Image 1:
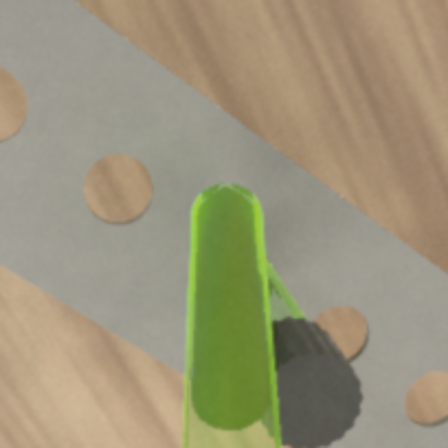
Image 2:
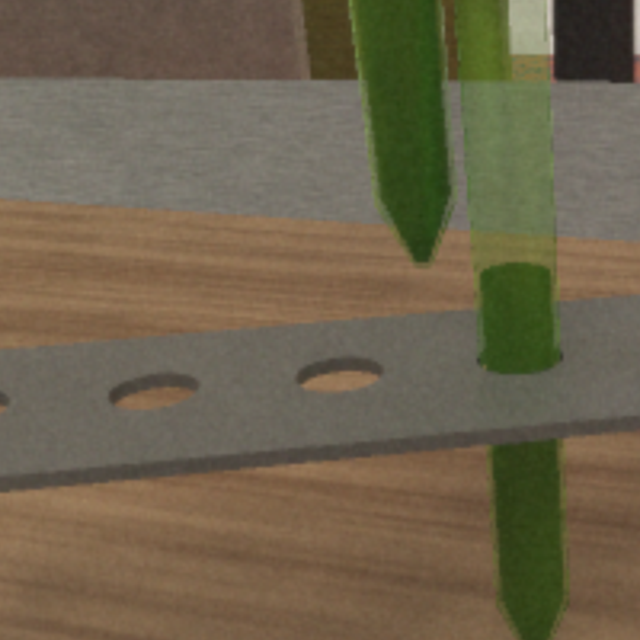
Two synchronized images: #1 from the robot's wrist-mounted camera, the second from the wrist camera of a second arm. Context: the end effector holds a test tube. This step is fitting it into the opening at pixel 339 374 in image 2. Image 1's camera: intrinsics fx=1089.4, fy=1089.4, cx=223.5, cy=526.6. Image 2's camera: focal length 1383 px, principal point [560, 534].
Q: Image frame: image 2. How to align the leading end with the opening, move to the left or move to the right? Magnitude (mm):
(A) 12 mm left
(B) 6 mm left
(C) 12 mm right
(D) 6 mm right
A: A
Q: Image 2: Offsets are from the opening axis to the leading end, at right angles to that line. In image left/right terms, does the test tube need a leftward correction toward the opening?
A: Yes
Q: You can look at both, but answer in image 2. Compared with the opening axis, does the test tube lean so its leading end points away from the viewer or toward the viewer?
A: away
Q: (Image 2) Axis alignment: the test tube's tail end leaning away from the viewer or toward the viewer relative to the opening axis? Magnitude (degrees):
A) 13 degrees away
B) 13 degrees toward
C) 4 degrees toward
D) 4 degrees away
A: B
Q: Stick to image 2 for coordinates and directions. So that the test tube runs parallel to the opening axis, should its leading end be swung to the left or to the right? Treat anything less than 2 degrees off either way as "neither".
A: neither
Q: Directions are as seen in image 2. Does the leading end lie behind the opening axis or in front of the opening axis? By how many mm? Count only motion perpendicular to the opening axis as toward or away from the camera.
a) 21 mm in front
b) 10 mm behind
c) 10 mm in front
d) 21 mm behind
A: b
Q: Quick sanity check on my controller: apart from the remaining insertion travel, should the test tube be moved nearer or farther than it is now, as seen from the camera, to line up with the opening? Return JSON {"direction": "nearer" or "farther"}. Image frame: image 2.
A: {"direction": "nearer"}
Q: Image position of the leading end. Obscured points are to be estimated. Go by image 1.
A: [226, 191]
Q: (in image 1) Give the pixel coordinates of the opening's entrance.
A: [118, 190]
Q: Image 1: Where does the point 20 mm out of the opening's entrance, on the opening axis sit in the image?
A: [128, 222]
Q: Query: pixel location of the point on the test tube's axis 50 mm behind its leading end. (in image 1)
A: [229, 365]
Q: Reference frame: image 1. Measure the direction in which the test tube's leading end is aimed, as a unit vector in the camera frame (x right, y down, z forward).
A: [-0.01, -0.64, 0.77]
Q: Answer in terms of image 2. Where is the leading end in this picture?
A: [422, 263]
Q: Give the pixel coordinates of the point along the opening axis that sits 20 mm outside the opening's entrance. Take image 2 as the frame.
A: [320, 216]
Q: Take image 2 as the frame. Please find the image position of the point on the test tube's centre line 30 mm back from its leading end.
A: [399, 35]
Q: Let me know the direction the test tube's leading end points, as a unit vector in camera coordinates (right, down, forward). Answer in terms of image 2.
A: [0.02, 0.73, 0.68]
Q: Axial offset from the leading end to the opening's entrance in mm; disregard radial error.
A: 10 mm
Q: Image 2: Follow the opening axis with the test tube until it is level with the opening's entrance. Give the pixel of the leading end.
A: [429, 336]
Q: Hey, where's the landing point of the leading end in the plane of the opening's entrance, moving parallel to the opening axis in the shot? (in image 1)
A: [216, 177]
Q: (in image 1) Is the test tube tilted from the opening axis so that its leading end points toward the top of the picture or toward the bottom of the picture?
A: up
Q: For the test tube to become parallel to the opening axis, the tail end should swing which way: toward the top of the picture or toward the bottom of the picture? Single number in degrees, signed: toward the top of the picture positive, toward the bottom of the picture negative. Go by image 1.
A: 10
